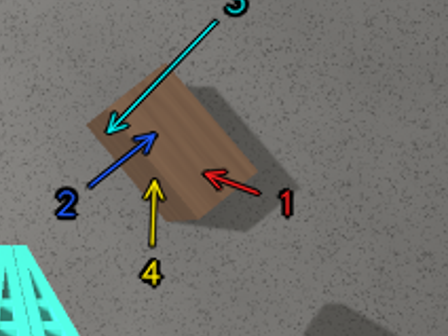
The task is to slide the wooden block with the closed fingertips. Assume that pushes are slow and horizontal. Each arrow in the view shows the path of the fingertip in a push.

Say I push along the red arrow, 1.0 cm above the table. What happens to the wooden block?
It slides along with almost no turn.
